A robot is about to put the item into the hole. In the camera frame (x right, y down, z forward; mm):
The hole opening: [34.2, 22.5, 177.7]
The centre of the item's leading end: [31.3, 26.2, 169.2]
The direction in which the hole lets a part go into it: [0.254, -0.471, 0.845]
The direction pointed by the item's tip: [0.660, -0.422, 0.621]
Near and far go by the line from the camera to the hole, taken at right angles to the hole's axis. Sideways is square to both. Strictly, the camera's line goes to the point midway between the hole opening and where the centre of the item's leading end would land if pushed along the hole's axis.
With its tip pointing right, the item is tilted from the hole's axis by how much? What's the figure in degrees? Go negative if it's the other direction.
26.5
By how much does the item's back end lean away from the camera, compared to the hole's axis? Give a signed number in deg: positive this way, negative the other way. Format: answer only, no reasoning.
5.2
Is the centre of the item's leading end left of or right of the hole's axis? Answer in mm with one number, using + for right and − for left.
-0.5
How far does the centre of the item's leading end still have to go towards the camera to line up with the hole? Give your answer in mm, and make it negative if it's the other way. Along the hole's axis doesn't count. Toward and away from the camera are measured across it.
-0.8
